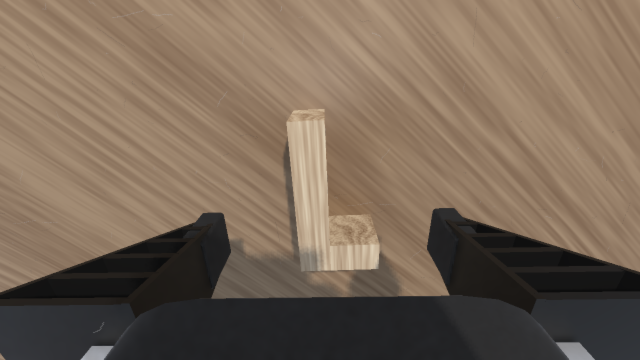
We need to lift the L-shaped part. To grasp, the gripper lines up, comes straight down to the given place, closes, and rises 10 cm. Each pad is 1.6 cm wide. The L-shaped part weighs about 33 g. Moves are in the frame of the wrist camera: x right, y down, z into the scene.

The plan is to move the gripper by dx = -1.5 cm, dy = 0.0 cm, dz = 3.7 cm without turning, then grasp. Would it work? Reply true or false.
true

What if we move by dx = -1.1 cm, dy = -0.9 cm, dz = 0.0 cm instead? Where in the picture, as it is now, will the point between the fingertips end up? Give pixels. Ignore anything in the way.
(298, 207)

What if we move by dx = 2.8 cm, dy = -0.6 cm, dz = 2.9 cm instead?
(382, 207)

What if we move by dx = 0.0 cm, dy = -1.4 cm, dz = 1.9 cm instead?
(326, 193)
